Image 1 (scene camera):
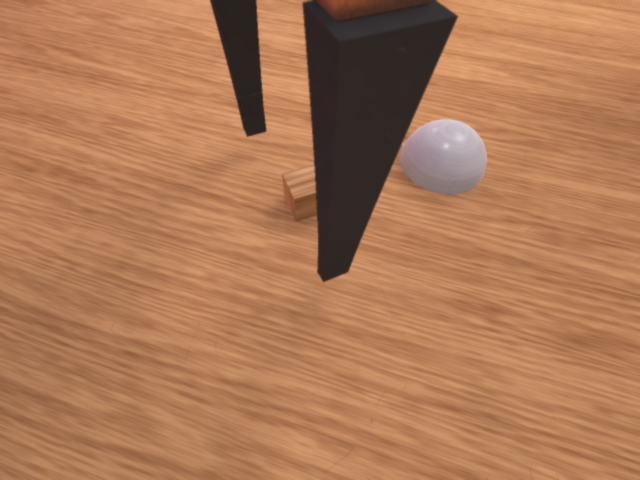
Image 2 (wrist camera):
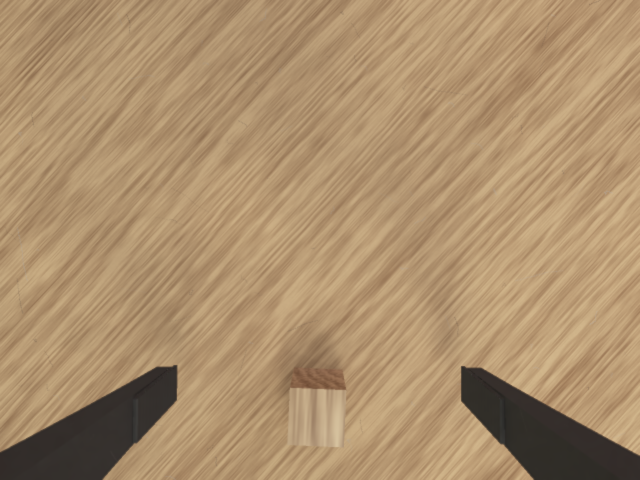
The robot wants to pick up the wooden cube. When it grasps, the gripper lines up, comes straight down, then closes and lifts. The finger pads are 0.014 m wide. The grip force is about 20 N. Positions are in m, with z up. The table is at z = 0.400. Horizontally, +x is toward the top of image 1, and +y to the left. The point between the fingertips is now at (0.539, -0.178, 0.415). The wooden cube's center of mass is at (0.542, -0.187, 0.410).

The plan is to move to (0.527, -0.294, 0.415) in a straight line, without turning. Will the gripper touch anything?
Yes.
